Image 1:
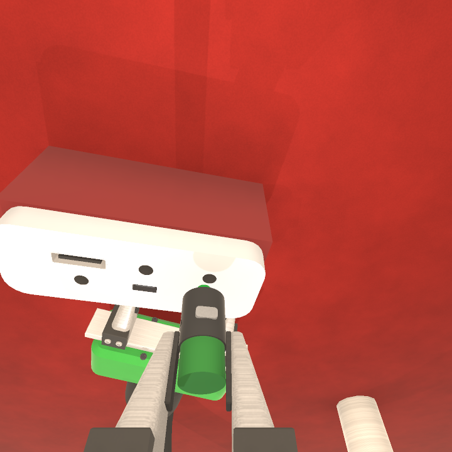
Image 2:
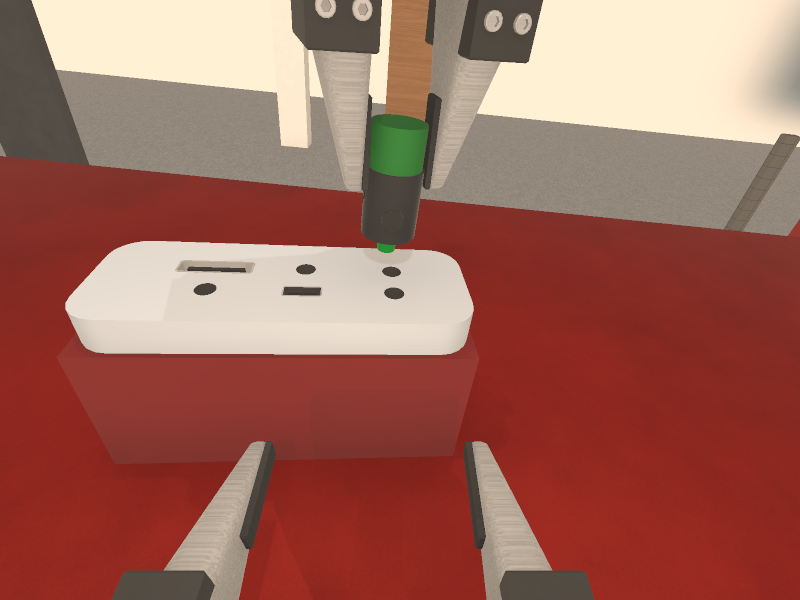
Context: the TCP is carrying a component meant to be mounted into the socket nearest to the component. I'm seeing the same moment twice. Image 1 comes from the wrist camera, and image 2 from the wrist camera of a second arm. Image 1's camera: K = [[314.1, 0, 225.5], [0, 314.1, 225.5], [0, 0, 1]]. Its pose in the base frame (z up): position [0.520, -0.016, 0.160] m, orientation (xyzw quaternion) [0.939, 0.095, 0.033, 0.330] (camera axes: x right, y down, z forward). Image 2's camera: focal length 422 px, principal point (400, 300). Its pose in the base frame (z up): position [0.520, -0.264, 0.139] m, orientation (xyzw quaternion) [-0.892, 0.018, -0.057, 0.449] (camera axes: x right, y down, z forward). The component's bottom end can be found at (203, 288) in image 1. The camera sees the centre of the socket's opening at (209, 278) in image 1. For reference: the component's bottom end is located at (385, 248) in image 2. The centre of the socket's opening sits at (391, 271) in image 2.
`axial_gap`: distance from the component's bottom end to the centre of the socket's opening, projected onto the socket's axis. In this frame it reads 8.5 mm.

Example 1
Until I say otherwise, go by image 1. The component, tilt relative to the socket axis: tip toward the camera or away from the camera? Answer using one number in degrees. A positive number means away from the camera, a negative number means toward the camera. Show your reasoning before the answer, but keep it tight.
Tip at (203, 288)
30 mm back along its center line: (202, 348)
If it were straight, that would be at (199, 348)
The difference has a component of 0.2 px toward the camera
At about 1.36 px/mm, that's 0.2 / 1.36 = 0.1 mm
Its back end leans asin(0.1 / 30) = 0° that way
So: 0

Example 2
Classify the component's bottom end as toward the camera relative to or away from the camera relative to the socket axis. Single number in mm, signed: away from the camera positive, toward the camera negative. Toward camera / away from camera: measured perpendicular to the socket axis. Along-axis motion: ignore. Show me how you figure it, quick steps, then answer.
Image 1: tip at (203, 288), socket at (209, 278)
Image 2: tip at (385, 248), socket at (391, 271)
Let g be the gap along the axis, d the offset away from image 1's camera, and s the offset to the right in image 1
s ≈ -2.4 mm
In image 1 it looks 4.8 mm out along the axis: 0.75 g + 0.66 d + 0.01 s = 4.8
In image 2 it looks 8.1 mm out along the axis: 0.84 g - 0.52 d + 0.13 s = 8.1
Solving: g = 8.5 mm, d = -2.4 mm
So: -2.4

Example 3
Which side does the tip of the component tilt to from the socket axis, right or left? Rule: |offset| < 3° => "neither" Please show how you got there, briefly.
Tip at (203, 288)
30 mm back along its center line: (202, 348)
If it were straight, that would be at (199, 348)
The difference has a component of 2.8 px right
At about 2.53 px/mm, that's 2.8 / 2.53 = 1.1 mm
Its back end leans asin(1.1 / 30) = 2° that way, so its tip points left
So: neither

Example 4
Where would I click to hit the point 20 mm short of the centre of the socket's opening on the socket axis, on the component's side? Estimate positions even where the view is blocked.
(207, 312)

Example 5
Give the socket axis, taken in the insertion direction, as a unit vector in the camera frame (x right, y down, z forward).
[0.00, -0.63, 0.78]

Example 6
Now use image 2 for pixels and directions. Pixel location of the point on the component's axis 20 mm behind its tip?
(391, 196)

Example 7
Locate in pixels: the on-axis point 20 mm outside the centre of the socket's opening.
(395, 222)

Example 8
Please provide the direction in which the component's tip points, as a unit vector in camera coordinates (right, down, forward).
[-0.12, 0.81, 0.58]

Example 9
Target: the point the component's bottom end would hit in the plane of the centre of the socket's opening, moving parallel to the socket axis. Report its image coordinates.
(384, 268)

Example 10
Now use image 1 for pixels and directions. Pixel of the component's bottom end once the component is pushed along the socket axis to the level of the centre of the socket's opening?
(204, 275)

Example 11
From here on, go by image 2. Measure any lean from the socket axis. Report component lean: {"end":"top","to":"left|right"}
{"end":"top","to":"right"}

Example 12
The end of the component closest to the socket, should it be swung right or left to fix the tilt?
It should be swung right.
